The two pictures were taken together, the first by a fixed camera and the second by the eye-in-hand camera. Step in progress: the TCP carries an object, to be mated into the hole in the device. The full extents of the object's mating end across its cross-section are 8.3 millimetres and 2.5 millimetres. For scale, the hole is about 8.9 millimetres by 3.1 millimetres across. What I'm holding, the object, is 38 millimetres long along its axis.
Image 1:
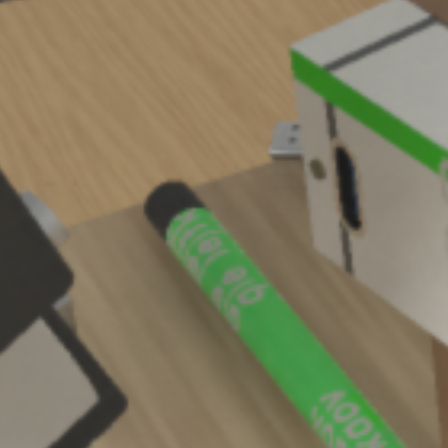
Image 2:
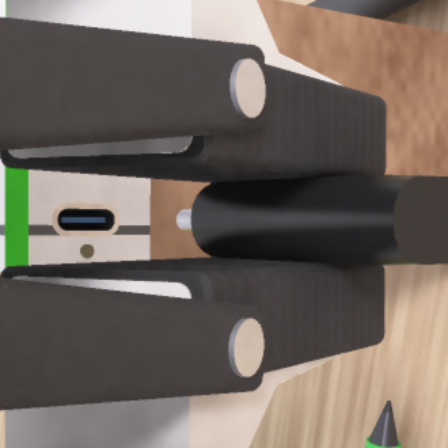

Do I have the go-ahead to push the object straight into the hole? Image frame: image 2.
Yes. It's lined up and straight, so push it straight in.
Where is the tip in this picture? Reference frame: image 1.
[70, 325]
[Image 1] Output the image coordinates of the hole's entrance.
[348, 188]
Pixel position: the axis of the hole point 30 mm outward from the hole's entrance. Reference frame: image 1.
[55, 332]
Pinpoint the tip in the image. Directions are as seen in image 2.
[205, 220]
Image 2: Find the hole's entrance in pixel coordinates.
[86, 219]
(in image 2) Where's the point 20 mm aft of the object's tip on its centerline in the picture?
[316, 220]
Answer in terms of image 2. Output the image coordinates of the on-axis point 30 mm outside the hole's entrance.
[212, 220]
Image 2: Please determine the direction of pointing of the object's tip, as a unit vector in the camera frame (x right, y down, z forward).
[-0.64, -0.01, 0.77]
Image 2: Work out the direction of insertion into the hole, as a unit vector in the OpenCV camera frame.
[-0.65, -0.01, 0.76]
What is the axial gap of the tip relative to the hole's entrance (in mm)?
28.6
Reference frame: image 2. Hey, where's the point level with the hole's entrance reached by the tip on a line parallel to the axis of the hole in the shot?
[86, 219]
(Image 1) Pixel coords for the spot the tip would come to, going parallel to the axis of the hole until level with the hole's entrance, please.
[348, 188]
